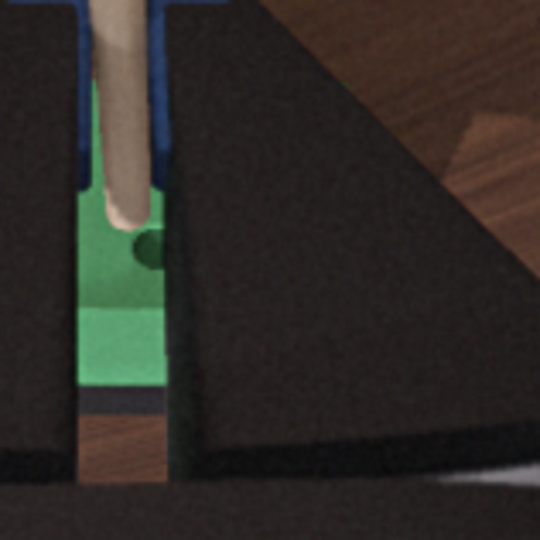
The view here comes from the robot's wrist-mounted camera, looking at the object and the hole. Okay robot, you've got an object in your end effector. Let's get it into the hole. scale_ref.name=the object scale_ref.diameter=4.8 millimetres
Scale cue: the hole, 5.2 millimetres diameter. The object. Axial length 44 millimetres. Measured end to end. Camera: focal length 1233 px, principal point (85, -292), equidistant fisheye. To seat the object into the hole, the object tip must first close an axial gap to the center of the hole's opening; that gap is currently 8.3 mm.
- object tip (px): (128, 212)
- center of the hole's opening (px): (156, 246)
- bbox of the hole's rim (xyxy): [133, 226, 179, 266]
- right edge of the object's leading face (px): (150, 214)
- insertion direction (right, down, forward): [-0.04, 0.78, 0.63]
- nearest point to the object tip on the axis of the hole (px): (162, 213)
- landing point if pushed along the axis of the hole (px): (124, 245)
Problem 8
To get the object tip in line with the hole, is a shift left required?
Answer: no
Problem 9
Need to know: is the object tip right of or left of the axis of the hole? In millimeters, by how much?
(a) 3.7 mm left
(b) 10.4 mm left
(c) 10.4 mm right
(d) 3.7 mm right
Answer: a
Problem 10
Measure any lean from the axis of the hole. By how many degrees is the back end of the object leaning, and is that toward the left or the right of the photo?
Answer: 5°, toward the left.
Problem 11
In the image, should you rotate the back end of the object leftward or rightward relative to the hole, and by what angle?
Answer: Rightward, 5°
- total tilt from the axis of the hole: 5°
